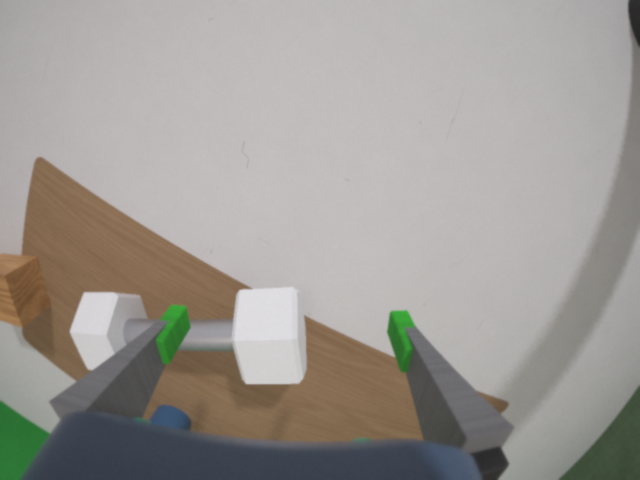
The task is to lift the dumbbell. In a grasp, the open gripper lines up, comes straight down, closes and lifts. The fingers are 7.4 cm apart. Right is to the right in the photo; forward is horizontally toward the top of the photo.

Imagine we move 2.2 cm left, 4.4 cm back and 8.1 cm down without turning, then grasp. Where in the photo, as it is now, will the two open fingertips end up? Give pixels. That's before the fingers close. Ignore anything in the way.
(213, 307) and (323, 311)

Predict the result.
It slips out of the fingers as they lift.
